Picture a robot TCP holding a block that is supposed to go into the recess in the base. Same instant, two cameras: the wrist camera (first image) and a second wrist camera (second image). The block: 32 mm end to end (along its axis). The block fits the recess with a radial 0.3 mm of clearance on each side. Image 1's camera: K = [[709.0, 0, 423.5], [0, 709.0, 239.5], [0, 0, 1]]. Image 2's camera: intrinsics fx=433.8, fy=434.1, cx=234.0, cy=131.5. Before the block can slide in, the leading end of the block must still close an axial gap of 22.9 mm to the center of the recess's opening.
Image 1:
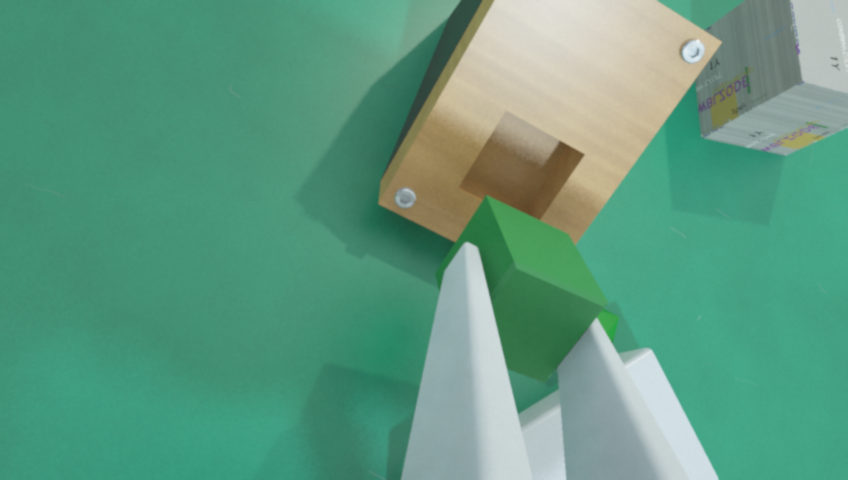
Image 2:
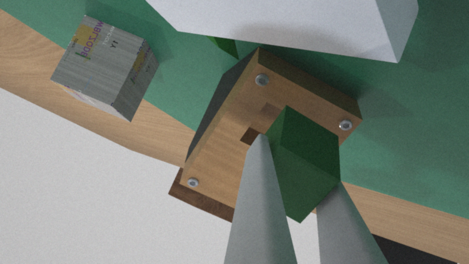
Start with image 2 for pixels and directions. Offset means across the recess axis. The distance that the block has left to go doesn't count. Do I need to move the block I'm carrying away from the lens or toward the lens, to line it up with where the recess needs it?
I need to move it away from the lens.
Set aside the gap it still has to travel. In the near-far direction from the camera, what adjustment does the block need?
Move it farther from the camera.
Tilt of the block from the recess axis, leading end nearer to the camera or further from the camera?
Further
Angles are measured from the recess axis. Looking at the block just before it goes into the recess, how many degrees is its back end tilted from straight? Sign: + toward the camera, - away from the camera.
+4°
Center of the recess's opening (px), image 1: [520, 171]
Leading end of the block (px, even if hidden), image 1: [500, 251]
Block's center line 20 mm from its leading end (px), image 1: [518, 297]
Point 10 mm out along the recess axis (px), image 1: [525, 185]
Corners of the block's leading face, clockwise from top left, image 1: [486, 197], [562, 233], [513, 301], [439, 270]
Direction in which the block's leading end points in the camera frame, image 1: [-0.11, -0.50, 0.86]
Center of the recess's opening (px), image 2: [275, 133]
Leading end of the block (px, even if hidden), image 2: [295, 140]
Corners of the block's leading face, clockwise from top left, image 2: [287, 106], [335, 135], [302, 172], [257, 146]
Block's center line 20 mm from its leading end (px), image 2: [292, 168]
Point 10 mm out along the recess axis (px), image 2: [275, 146]
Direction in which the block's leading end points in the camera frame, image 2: [0.18, -0.51, 0.84]
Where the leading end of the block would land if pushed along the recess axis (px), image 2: [293, 111]
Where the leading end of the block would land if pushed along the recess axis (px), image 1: [491, 214]
